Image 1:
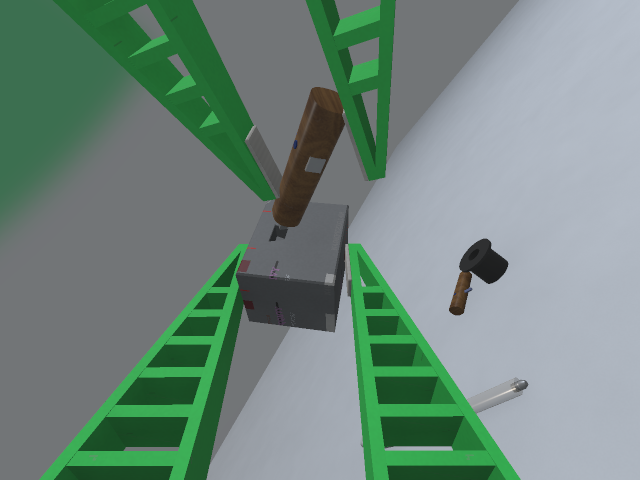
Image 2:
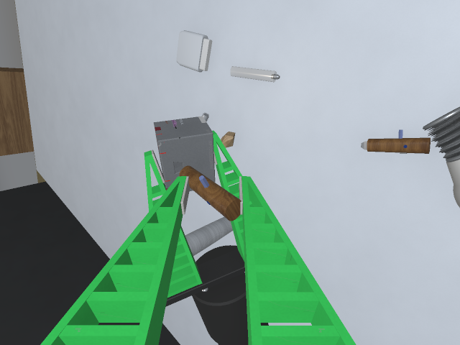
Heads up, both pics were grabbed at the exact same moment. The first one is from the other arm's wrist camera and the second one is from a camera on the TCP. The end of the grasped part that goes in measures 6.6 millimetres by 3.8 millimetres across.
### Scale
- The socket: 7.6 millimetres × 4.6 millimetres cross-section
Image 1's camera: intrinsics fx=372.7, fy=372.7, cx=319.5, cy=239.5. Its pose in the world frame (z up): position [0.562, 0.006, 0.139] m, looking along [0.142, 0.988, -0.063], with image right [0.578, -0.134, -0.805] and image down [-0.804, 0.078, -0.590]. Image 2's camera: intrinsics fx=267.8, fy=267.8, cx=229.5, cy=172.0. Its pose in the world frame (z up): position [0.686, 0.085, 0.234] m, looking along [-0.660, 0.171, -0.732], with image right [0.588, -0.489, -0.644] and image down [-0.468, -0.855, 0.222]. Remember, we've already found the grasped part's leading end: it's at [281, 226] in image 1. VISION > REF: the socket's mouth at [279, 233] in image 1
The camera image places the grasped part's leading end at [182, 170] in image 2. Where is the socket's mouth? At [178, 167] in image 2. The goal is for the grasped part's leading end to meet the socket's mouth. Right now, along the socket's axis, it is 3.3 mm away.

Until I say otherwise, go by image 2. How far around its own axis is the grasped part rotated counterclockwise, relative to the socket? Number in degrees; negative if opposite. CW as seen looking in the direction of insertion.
23
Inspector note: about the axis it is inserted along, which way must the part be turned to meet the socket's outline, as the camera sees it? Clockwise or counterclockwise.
clockwise
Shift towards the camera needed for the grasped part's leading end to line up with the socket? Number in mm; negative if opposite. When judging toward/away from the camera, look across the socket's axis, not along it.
0.4
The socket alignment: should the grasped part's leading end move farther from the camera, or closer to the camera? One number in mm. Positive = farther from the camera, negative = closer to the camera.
-0.4
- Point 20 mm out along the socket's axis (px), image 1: [271, 182]
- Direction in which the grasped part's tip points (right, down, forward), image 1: [-0.34, 0.65, 0.68]
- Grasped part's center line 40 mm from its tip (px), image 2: [228, 205]
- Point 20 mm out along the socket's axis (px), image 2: [185, 188]
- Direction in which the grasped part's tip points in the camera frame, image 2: [-0.64, -0.40, 0.66]
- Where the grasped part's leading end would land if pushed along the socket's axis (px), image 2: [180, 167]
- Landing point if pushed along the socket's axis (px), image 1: [282, 234]
